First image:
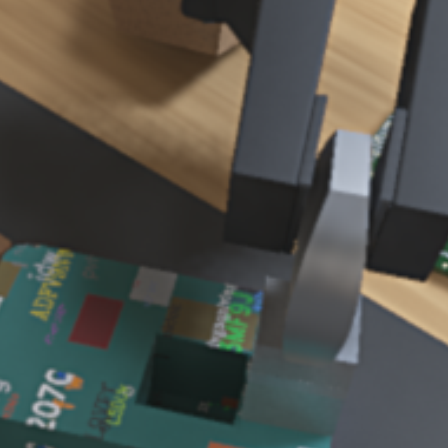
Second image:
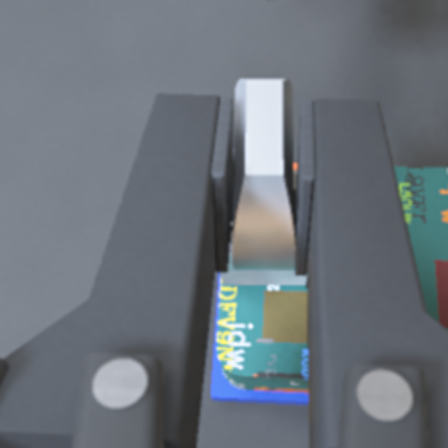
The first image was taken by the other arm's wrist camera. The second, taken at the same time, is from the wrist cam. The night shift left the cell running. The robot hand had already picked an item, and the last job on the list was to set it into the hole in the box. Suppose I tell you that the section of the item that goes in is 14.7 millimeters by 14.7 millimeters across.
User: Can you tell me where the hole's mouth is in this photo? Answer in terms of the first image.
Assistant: (193, 377)
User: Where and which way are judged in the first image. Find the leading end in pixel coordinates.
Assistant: (290, 395)
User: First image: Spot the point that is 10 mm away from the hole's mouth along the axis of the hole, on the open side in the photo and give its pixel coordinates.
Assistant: (200, 335)
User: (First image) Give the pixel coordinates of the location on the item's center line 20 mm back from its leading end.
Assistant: (313, 307)
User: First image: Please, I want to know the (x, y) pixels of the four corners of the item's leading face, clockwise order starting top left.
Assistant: (252, 356), (335, 372), (330, 436), (241, 419)
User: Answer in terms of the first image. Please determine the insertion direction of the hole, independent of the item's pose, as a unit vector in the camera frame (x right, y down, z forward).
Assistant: [-0.08, 0.69, 0.72]
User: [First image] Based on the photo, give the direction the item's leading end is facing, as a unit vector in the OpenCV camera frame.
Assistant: [-0.08, 0.69, 0.72]
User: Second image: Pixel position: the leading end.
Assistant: (263, 246)
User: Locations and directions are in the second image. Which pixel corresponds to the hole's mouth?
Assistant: (350, 246)
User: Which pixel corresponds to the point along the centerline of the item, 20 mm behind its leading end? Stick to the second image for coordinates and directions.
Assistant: (263, 205)
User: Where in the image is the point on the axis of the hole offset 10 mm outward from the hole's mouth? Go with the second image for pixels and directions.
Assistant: (357, 227)
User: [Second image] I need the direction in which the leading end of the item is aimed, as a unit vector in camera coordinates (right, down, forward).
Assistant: [0.01, 0.45, 0.89]
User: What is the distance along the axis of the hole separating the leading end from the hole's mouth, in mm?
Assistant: 0.2
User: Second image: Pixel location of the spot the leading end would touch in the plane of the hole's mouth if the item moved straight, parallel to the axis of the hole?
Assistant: (263, 246)
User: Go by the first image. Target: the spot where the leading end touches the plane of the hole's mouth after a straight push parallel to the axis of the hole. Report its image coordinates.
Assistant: (289, 395)
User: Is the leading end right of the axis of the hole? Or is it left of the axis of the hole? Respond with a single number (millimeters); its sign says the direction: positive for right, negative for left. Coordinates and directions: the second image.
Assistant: -15.5
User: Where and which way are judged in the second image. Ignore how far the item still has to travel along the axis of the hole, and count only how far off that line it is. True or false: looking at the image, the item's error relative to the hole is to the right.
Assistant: False
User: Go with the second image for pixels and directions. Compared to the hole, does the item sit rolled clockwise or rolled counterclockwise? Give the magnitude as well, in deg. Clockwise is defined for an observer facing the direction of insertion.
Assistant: 2° counterclockwise
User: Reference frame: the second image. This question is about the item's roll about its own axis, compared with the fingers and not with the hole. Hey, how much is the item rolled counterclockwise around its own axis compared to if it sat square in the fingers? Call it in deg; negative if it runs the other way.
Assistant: 2
